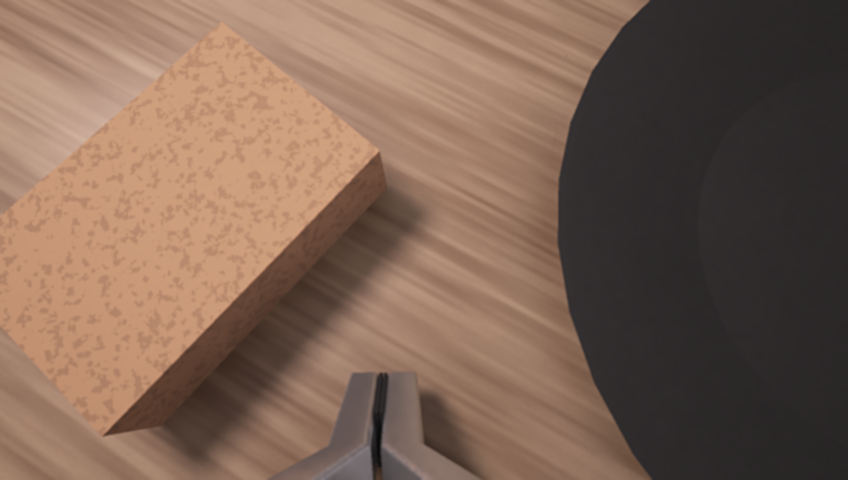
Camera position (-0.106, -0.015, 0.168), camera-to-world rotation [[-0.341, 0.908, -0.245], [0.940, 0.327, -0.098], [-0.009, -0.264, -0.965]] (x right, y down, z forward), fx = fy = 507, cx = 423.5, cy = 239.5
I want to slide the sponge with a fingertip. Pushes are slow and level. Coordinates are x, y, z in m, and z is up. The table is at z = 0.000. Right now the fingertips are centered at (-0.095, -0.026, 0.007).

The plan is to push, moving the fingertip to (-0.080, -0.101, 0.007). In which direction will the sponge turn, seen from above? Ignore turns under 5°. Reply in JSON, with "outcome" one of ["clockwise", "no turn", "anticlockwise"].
{"outcome": "clockwise"}
